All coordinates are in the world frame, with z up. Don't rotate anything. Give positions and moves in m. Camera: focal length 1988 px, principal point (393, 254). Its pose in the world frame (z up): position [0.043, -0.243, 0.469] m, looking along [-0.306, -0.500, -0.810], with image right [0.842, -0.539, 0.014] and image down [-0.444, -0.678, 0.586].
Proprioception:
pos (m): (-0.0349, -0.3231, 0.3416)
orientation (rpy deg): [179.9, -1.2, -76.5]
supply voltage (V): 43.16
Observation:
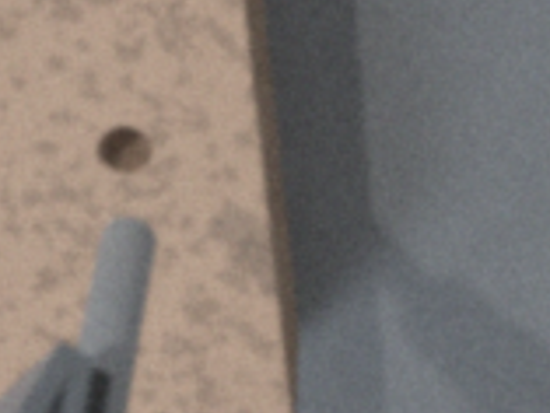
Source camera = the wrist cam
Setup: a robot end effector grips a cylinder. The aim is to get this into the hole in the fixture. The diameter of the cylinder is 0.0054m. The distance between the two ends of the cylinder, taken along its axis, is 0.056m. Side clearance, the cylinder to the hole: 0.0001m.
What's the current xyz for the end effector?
(-0.0349, -0.3231, 0.3416)
